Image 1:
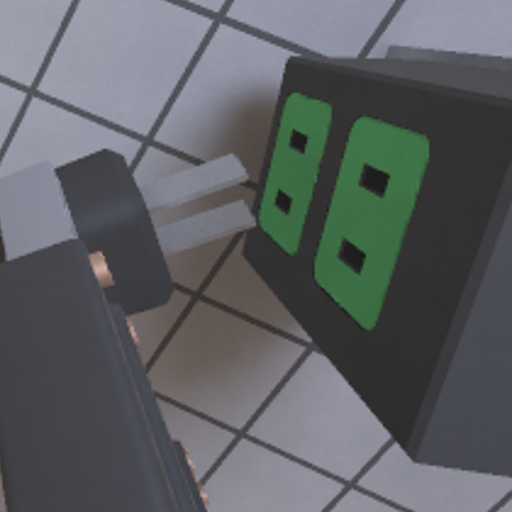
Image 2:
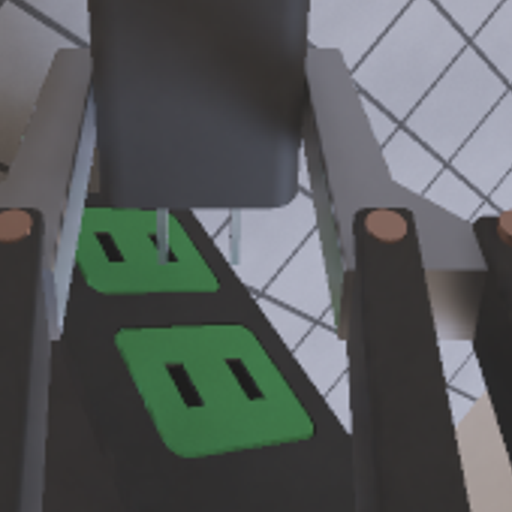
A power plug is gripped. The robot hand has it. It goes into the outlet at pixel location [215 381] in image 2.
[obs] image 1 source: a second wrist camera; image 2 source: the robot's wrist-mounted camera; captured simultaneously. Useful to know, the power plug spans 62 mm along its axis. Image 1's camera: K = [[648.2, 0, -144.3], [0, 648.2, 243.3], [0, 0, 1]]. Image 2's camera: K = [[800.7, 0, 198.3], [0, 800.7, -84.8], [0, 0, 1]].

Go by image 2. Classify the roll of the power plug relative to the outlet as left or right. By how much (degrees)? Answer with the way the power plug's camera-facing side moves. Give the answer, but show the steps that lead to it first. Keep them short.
Across its tip, its midline runs from [158, 251] to [238, 251]
Matched to the outlet, that would run from [162, 266] to [233, 237]
So it's rolled about 28° left
=> 28 deg left
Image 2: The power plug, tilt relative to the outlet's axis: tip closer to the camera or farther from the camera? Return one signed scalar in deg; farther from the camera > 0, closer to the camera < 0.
+21
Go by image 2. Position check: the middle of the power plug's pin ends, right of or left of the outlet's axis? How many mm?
11.9 mm left
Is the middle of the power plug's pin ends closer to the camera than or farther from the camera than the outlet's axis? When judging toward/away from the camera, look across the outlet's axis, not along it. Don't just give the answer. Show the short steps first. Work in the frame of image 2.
Image 2: tip at [198, 251], outlet at [215, 381]
Image 1: tip at [246, 189], outlet at [362, 218]
Let g be the gap along the axis, d the offset away from image 2's camera, and s the offset to the right in image 2
s ≈ -11.9 mm
In image 2 it looks 15.8 mm out along the axis: 0.81 g + 0.59 d + 0.03 s = 15.8
In image 1 it looks -3.8 mm across the axis (down is positive): -0.89 d - 0.46 s = -3.8
Solving: g = 12.4 mm, d = 10.4 mm
=> farther
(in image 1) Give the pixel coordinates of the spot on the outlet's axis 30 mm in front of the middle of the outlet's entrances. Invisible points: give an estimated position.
[159, 203]
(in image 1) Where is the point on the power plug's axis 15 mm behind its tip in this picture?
[163, 218]
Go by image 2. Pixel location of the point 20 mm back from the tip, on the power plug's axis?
[198, 163]
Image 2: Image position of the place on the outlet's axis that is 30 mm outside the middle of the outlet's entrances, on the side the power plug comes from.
[291, 228]
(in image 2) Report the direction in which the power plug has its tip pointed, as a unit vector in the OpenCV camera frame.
[0.00, 0.91, 0.41]
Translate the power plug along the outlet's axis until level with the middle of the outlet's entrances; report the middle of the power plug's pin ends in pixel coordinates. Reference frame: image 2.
[171, 308]
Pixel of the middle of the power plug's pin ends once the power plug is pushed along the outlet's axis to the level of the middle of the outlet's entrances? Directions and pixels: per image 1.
[321, 194]
